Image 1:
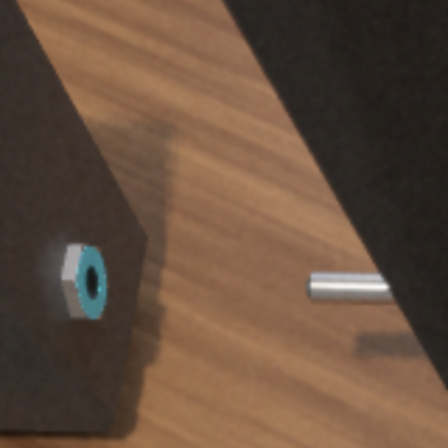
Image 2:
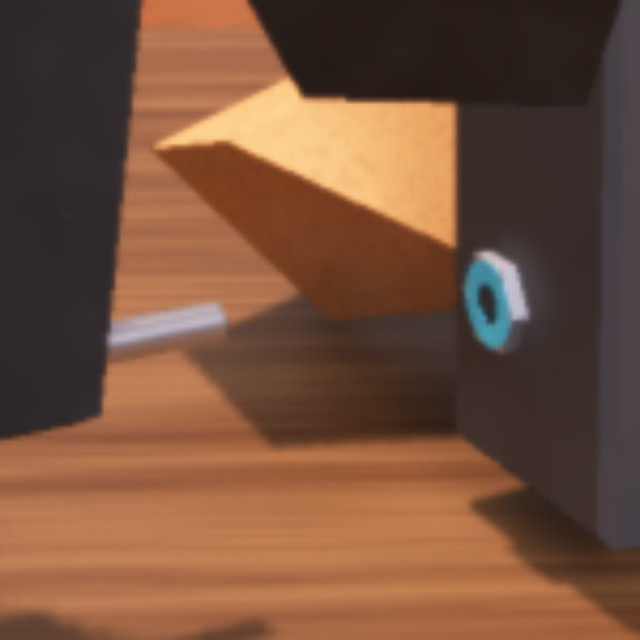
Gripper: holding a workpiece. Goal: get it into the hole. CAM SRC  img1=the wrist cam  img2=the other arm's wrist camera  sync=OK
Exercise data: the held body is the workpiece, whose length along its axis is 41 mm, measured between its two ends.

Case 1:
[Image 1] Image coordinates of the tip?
(308, 287)
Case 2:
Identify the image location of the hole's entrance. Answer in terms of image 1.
(92, 282)
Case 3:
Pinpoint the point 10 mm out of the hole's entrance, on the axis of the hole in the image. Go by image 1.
(169, 284)
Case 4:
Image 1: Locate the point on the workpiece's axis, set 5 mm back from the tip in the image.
(348, 288)
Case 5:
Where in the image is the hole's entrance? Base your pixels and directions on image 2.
(487, 303)
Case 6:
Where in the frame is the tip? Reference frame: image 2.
(223, 320)
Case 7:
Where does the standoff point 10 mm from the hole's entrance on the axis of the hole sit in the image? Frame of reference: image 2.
(401, 320)
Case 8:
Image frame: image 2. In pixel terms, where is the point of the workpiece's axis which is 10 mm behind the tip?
(127, 339)
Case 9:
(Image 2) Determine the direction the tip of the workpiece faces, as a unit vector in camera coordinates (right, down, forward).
[0.86, -0.19, 0.46]
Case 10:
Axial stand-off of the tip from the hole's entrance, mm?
28.6 mm
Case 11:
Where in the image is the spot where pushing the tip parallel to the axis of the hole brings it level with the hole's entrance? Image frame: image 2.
(479, 272)
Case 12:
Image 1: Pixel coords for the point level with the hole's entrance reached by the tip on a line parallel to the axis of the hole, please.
(81, 282)
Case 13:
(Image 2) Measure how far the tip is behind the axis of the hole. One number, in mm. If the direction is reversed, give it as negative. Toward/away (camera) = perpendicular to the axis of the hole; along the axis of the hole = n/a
0.6
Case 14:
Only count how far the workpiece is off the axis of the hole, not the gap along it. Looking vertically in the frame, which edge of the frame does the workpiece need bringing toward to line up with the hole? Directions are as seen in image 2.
The bottom edge
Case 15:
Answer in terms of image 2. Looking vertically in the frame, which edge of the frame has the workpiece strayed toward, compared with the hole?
The top edge
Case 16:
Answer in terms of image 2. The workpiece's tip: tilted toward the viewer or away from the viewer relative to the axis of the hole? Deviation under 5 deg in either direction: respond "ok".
ok
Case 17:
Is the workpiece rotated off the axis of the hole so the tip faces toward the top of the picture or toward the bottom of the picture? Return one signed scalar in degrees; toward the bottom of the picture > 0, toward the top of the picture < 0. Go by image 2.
-1
